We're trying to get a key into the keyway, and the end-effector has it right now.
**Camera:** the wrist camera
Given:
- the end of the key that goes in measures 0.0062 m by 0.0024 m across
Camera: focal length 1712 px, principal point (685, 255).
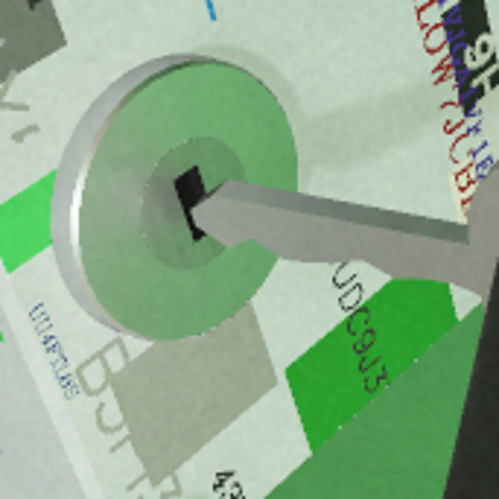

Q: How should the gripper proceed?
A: Swing the key's back end 6° toward the bottom of the picture and 11° to the near side, pivoting on its tip. Turn it 3° clockwise, as seen from its back end. Move the key 0.5 mm to the far side. Then guide it straight in.
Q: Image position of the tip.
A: (200, 209)
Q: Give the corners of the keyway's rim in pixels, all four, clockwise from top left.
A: (172, 180), (196, 163), (217, 225), (194, 243)
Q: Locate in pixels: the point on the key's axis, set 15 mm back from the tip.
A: (346, 238)
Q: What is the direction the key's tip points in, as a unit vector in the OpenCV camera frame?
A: [-0.93, -0.17, 0.33]
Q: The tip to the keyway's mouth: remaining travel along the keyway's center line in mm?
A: 1.4 mm
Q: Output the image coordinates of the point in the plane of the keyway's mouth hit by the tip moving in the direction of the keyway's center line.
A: (189, 206)
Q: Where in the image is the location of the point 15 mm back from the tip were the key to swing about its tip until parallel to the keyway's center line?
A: (323, 249)
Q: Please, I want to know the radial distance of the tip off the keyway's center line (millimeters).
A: 0.6
